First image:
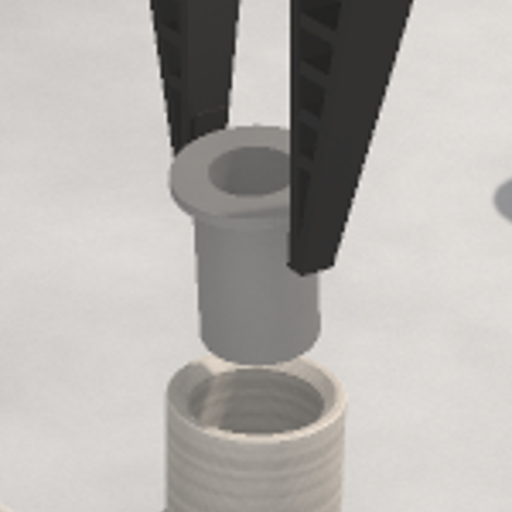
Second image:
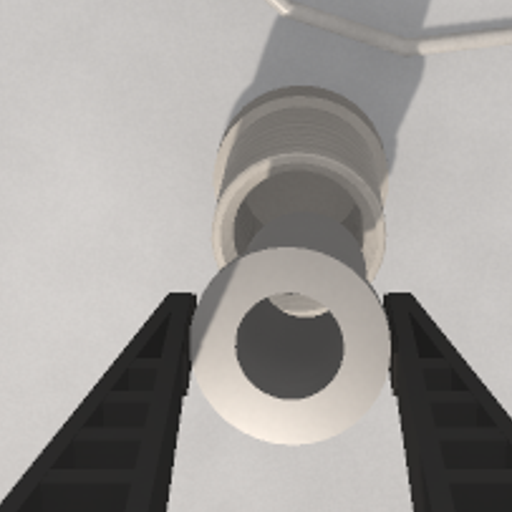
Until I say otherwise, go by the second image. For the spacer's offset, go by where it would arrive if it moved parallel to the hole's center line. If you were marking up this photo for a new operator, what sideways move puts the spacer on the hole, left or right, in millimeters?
Left, 1.1 mm

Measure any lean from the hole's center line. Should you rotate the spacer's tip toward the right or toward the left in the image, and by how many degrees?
Toward the left, 3°

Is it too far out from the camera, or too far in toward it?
Too far out from the camera, 1.2 mm.

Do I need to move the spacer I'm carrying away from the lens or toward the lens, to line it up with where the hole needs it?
I need to move it toward the lens.

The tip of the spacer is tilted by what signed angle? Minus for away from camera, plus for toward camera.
-6°

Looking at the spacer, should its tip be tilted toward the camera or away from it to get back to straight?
toward

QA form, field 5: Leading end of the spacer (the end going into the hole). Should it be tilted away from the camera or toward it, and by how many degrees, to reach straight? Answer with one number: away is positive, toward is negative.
-6°
